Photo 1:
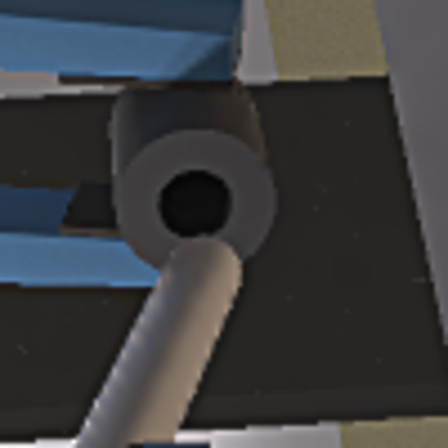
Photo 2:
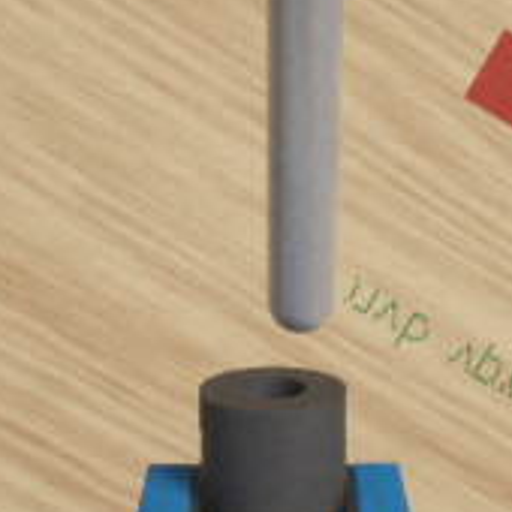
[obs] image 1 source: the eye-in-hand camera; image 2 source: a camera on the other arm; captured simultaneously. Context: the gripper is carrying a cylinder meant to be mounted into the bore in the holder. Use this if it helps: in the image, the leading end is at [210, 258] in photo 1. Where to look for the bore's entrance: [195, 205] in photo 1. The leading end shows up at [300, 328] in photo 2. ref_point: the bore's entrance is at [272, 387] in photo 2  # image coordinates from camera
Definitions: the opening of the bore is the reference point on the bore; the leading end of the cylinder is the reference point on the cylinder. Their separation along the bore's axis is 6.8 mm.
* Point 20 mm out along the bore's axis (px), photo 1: [207, 283]
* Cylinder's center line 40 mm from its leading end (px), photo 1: [126, 439]
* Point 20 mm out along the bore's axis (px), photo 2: [271, 219]
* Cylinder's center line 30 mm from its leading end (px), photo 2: [304, 78]
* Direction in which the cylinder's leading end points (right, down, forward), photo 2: [0.00, 0.81, 0.59]
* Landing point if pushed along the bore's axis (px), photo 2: [300, 384]
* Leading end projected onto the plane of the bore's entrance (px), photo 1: [206, 232]
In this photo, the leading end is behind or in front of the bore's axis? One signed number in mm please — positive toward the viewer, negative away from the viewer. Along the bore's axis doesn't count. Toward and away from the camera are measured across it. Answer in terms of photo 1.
-3.5
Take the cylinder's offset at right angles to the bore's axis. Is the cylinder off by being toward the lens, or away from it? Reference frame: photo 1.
Away from the lens, 3.5 mm.
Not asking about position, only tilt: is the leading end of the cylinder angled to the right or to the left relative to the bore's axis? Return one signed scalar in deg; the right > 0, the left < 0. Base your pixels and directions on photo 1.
14.6
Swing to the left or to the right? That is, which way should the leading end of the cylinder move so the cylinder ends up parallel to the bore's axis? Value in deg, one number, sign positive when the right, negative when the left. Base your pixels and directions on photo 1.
-14.6
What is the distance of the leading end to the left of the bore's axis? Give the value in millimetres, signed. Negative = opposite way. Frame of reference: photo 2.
-3.3
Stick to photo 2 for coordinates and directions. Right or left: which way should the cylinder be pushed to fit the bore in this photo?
It should be pushed to the left.
